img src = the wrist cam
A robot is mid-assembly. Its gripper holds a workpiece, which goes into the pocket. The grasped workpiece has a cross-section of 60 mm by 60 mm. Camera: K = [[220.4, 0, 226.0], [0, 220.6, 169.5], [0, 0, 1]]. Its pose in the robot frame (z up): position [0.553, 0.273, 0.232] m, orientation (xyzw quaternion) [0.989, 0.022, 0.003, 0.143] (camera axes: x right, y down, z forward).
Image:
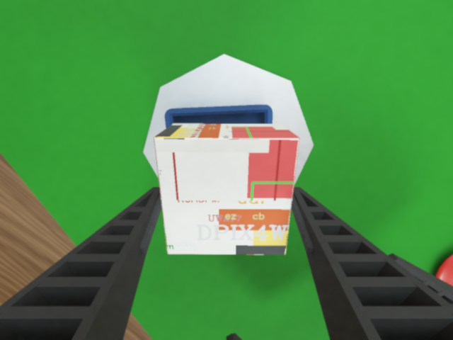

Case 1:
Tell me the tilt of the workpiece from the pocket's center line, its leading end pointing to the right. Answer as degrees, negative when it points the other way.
0.4
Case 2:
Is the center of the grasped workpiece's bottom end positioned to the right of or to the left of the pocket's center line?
right
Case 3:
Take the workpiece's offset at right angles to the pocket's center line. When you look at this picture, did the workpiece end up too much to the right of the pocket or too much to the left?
right
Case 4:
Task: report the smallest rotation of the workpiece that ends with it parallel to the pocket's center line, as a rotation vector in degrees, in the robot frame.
[-4, 0, 0]
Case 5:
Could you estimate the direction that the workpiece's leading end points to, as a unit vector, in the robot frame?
[0.00, 0.08, -1.00]
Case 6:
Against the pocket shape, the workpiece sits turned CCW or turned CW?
CW
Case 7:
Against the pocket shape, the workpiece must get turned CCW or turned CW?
CCW
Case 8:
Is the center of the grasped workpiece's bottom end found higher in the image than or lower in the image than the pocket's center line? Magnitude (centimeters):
0.0 cm
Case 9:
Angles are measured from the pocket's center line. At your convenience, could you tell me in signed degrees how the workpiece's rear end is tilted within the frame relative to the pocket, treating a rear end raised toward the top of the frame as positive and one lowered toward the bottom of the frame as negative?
-4.4°
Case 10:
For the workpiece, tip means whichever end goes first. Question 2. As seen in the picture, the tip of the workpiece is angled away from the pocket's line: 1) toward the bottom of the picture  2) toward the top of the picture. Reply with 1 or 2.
2
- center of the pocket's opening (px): x=220, y=159
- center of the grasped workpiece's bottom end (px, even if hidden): x=226, y=173
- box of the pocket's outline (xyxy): [171, 112, 265, 201]
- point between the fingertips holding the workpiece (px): x=226, y=189
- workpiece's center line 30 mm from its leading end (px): x=226, y=196
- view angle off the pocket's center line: 13.9°
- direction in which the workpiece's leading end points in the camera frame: [0.01, -0.36, 0.93]
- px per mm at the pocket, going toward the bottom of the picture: 1.3
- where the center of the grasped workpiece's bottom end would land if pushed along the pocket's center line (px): x=226, y=159
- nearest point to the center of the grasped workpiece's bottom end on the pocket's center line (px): x=219, y=173
